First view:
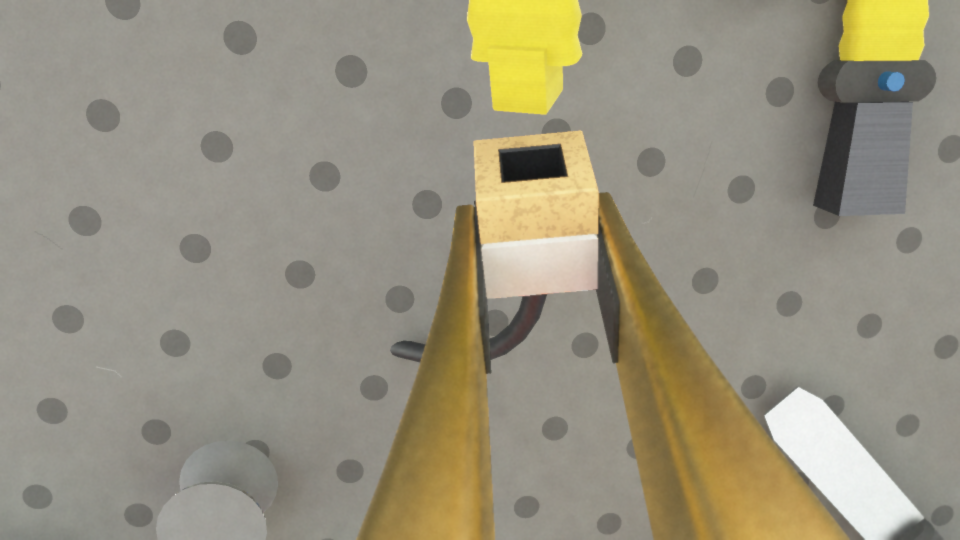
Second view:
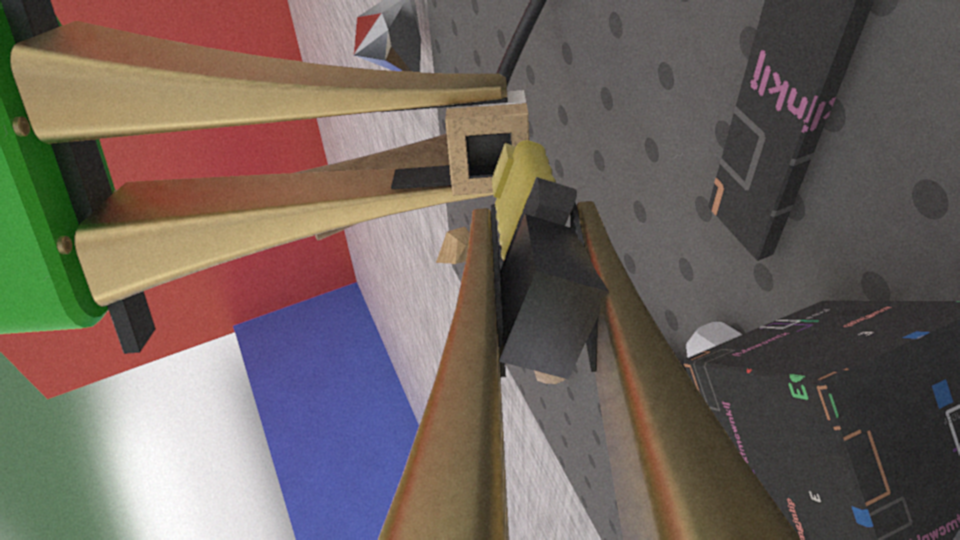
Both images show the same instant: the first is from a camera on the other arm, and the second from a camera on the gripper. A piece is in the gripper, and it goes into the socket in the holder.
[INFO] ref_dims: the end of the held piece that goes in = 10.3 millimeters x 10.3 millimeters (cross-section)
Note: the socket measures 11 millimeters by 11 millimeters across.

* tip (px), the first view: [528, 100]
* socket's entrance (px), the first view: [532, 162]
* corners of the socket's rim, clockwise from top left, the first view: [500, 150], [558, 145], [565, 175], [503, 181]
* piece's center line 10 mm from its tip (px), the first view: [525, 48]
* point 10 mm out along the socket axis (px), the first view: [529, 113]
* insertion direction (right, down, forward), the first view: [0.09, 0.77, 0.63]
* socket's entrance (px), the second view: [489, 156]
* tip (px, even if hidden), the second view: [517, 167]
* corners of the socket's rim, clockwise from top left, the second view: [466, 137], [509, 134], [511, 174], [470, 177]
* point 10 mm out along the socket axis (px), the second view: [490, 169]
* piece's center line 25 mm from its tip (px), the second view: [525, 205]
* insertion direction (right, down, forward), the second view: [0.00, -0.47, 0.88]
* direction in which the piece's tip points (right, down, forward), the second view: [-0.03, -0.46, 0.89]
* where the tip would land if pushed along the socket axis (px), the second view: [515, 155]
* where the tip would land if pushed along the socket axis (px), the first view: [531, 143]

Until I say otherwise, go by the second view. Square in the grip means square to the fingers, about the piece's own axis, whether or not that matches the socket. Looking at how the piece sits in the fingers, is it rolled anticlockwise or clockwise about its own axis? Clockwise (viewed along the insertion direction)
clockwise

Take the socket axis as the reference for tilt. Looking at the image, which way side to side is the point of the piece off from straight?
Left

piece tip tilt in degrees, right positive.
-1.7

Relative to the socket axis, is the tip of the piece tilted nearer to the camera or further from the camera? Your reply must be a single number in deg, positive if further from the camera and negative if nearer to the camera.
0.4

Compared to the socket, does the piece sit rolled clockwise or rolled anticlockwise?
clockwise

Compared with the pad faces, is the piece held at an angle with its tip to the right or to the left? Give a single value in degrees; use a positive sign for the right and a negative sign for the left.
-1.7

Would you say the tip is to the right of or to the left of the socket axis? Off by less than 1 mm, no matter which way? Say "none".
right

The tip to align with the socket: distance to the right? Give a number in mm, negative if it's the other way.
-7
